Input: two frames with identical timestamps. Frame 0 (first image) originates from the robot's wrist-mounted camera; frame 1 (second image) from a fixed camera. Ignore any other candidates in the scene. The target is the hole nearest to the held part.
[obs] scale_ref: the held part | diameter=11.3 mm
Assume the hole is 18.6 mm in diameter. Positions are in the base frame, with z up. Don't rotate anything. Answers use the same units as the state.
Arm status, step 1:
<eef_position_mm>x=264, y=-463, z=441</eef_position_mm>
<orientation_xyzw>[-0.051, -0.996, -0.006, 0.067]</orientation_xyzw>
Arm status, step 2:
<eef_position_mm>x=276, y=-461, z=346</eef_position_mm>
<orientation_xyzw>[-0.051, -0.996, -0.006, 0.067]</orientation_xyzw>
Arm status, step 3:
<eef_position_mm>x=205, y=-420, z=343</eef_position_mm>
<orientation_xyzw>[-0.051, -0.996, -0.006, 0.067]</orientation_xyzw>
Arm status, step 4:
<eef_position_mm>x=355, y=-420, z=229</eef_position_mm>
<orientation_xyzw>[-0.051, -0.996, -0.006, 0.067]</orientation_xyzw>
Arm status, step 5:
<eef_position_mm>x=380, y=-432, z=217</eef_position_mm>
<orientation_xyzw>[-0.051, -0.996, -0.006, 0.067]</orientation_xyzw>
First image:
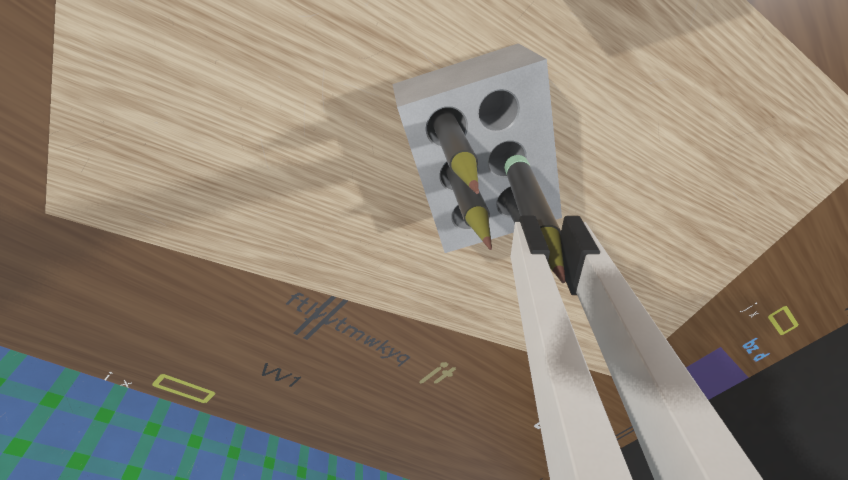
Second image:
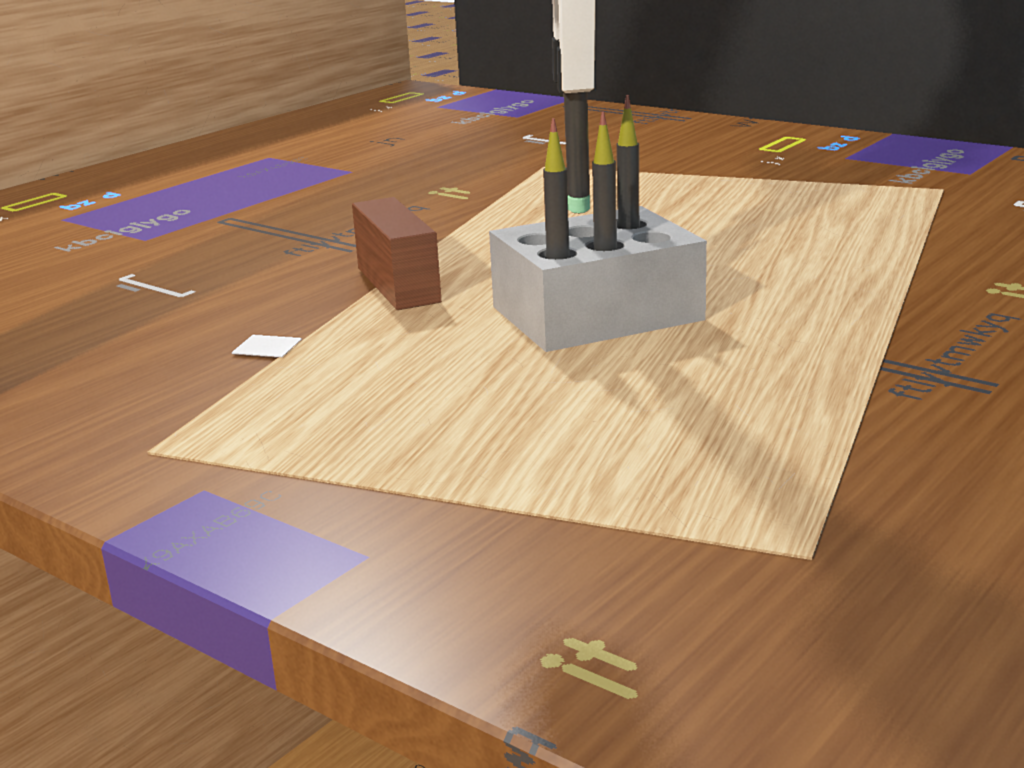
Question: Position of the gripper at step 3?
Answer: x=205, y=-420, z=343
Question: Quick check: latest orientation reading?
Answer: [-0.051, -0.996, -0.006, 0.067]
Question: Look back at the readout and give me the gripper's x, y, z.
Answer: x=380, y=-432, z=217
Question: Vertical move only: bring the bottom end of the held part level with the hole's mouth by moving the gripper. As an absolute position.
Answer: x=380, y=-432, z=206
